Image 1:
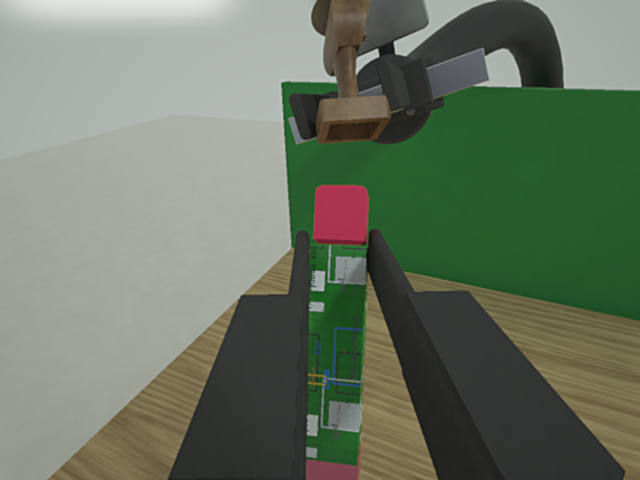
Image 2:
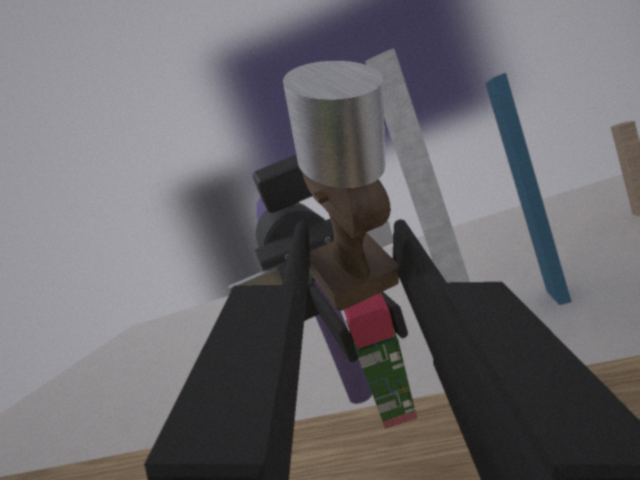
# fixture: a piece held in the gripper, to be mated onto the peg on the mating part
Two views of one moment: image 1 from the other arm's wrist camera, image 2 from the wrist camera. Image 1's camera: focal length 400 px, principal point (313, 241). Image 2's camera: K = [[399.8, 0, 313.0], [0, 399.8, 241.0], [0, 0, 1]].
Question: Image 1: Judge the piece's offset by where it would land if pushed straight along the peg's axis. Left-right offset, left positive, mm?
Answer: -2.2 mm
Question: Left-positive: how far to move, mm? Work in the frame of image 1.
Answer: 2.2 mm
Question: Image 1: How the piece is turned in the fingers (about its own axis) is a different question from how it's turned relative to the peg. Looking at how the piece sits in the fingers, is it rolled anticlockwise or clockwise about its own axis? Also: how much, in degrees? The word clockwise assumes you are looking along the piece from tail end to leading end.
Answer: 26° anticlockwise
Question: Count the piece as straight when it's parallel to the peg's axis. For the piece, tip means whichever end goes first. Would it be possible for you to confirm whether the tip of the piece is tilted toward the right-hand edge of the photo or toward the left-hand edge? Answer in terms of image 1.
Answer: It is tilted toward the right-hand edge.
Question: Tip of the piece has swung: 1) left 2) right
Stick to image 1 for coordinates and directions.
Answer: 2
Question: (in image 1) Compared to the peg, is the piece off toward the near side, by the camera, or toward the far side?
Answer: Toward the far side, 8.2 mm.
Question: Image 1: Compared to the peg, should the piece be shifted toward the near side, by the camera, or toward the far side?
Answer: Toward the near side, 8.2 mm.
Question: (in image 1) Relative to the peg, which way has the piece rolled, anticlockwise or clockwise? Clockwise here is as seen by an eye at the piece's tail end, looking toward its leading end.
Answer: anticlockwise
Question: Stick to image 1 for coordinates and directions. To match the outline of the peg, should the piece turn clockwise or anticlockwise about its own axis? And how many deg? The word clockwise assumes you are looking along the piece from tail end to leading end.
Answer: 14° clockwise
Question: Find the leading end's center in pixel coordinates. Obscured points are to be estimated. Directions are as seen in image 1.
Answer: (351, 131)
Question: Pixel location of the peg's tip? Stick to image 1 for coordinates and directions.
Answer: (343, 189)
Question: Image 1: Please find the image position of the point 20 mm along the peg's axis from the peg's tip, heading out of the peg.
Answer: (346, 141)
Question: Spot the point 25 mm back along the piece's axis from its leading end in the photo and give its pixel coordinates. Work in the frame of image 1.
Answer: (346, 75)
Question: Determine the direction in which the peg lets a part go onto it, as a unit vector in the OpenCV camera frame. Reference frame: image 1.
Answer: [-0.05, 1.00, -0.06]
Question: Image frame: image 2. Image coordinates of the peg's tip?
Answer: (362, 300)
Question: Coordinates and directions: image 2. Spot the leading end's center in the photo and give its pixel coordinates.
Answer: (352, 276)
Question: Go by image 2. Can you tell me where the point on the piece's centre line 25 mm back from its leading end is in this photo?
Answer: (347, 228)
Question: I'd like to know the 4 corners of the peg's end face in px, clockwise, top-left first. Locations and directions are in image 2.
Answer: (342, 294), (372, 283), (383, 307), (350, 318)
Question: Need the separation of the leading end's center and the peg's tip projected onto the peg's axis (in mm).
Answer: 26.8
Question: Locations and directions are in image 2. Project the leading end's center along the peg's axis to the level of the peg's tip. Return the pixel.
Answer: (364, 315)
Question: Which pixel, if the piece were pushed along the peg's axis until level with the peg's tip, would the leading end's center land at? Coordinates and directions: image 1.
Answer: (348, 193)
